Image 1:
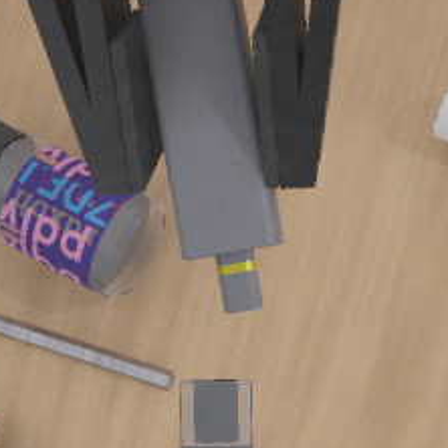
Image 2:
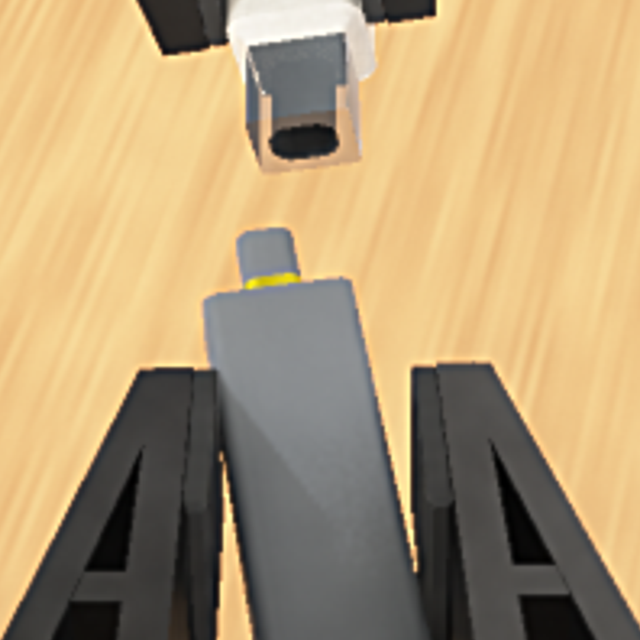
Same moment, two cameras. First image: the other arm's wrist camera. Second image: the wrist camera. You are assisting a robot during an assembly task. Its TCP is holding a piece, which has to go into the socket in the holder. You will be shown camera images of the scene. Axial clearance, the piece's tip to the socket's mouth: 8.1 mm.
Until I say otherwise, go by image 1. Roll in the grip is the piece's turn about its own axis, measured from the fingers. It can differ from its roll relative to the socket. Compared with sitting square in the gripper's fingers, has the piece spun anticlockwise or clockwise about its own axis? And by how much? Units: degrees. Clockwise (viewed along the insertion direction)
clockwise, 1°
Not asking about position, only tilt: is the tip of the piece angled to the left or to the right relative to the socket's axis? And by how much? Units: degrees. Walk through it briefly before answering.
Tip at (244, 311)
30 mm back along its center line: (200, 58)
If it were straight, that would be at (239, 55)
The difference has a component of 38.5 px to the left
At about 8.53 px/mm, that's 38.5 / 8.53 = 4.5 mm
Its rear end leans asin(4.5 / 30) = 9° that way, so its tip points to the right
Answer: right, 9°
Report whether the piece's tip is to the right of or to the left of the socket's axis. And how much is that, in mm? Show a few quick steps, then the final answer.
Tip at (244, 311), socket at (215, 381)
Gap along the axis ≈ 8.1 mm
Pushed straight in, it lands at (245, 379)
Its miss has a component of 30.4 px to the right
Scale that way ≈ 8.47 px/mm
Offset = 30.4 / 8.47 = 3.6 mm
Answer: right, 3.6 mm
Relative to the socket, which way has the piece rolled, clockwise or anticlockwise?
clockwise
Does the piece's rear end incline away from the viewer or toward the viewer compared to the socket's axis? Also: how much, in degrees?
0°
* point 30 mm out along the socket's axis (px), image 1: (210, 124)
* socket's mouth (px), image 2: (304, 142)
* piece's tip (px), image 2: (263, 240)
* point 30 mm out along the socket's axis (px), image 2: (310, 474)
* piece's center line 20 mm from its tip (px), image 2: (305, 459)
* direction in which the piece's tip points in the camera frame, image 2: [-0.15, -0.78, 0.61]
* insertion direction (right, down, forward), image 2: [0.00, -0.81, 0.59]
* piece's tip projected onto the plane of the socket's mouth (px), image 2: (263, 158)
